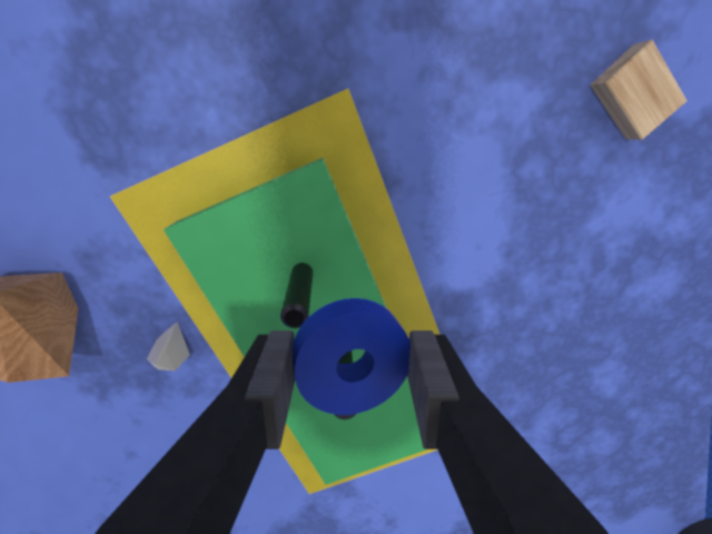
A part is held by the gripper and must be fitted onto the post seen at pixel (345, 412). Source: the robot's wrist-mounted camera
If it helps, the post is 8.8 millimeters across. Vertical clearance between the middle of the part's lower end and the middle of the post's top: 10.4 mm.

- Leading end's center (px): (348, 348)
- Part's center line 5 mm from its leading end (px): (352, 358)
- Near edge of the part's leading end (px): (345, 298)
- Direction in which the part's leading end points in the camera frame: [-0.24, -0.35, 0.91]
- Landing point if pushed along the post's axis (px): (346, 329)
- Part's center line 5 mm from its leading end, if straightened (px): (349, 358)
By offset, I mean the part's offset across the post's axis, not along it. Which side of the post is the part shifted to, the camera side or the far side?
The camera side, 33.7 mm.
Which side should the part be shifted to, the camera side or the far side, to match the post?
The far side, 33.7 mm.
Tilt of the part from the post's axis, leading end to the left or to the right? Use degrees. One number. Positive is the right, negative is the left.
-10
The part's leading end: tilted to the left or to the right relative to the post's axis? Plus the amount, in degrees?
Left, 10 degrees
